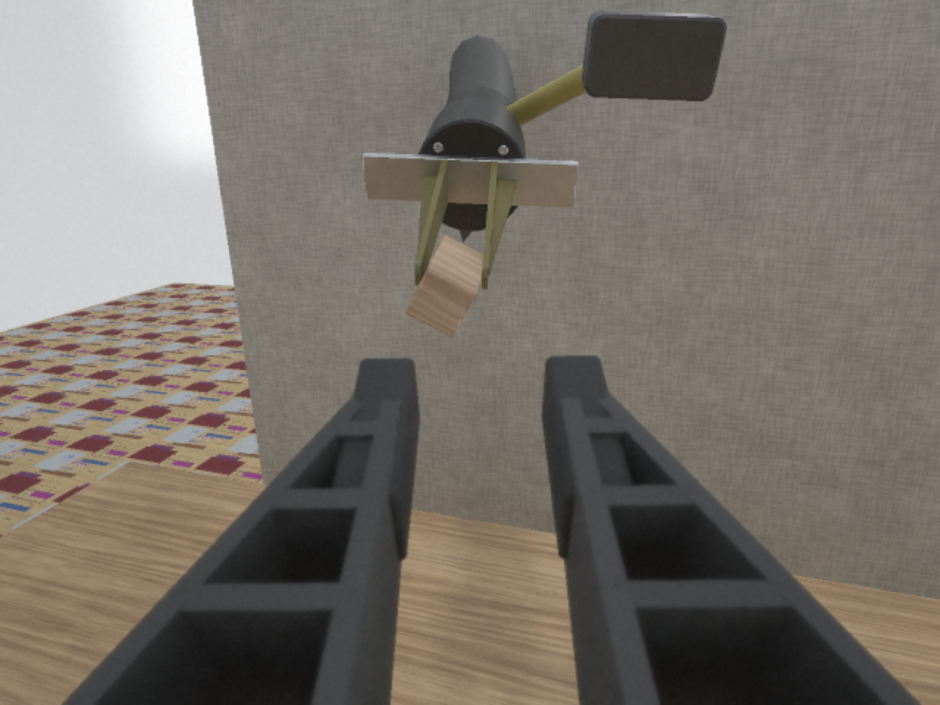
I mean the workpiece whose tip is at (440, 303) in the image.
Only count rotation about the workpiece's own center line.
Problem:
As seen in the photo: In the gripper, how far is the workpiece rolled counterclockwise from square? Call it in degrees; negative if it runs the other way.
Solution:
-25
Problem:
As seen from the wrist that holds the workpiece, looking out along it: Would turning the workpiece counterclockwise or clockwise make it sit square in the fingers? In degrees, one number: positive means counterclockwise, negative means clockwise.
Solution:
-25
